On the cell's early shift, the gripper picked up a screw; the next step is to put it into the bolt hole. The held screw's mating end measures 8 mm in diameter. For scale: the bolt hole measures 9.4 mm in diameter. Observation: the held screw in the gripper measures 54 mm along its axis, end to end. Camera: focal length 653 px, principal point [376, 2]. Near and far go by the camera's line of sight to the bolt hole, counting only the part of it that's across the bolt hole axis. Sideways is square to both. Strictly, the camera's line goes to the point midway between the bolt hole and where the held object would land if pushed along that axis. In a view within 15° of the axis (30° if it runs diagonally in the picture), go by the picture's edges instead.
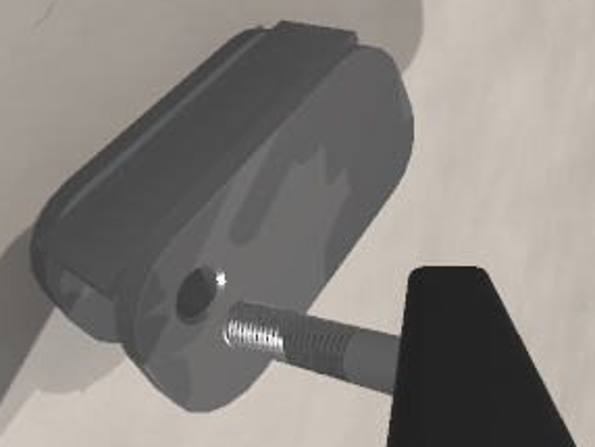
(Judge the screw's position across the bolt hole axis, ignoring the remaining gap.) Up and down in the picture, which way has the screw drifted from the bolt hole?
Down
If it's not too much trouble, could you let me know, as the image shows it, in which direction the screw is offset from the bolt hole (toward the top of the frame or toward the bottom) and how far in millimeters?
Toward the bottom of the frame, 1 mm
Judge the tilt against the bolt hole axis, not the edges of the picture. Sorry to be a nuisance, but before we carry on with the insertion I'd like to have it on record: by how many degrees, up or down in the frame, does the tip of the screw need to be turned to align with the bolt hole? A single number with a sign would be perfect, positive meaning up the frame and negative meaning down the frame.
+9°
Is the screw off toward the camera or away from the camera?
away from the camera
